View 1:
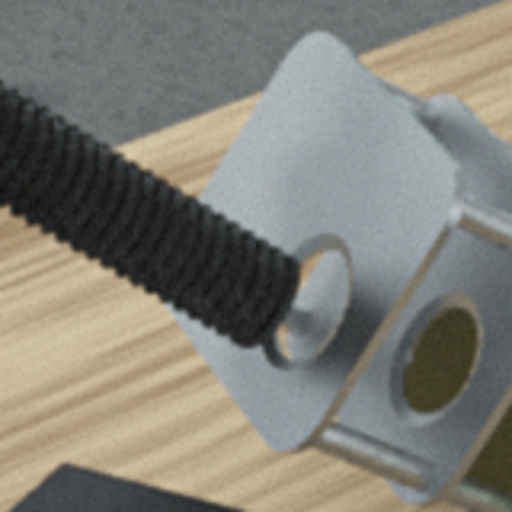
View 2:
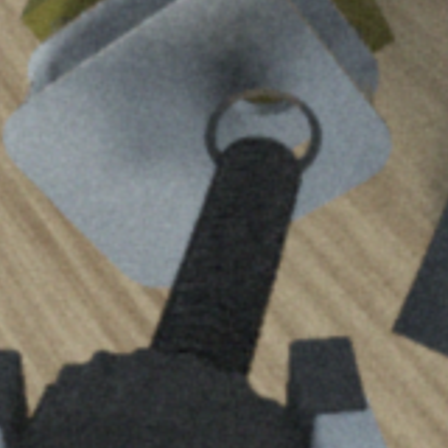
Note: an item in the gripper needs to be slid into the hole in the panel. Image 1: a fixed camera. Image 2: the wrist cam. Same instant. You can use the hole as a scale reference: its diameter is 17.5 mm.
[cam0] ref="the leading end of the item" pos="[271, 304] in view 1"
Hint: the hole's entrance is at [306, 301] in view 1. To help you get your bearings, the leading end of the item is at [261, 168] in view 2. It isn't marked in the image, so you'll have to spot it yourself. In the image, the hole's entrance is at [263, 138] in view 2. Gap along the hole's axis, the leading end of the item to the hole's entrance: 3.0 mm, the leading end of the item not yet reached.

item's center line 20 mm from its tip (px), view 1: [159, 239]
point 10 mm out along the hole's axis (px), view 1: [252, 278]
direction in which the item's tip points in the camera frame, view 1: [0.73, 0.45, 0.51]
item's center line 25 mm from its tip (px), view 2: [232, 257]
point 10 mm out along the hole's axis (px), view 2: [263, 170]
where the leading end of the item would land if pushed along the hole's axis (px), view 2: [261, 158]
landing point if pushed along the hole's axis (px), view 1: [287, 311]
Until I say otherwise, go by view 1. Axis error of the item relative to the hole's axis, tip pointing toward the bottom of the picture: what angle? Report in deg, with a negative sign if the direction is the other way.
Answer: 7
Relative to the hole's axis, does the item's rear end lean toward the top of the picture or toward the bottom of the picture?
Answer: up
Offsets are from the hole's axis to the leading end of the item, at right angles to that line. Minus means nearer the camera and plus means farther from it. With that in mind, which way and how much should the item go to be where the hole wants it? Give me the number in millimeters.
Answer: -3.7 mm
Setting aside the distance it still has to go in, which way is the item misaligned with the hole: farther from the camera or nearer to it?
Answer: Farther
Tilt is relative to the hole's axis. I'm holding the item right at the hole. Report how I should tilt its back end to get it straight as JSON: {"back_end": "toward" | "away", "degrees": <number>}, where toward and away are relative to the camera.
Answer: {"back_end": "toward", "degrees": 8}
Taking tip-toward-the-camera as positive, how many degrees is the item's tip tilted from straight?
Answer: 8 degrees
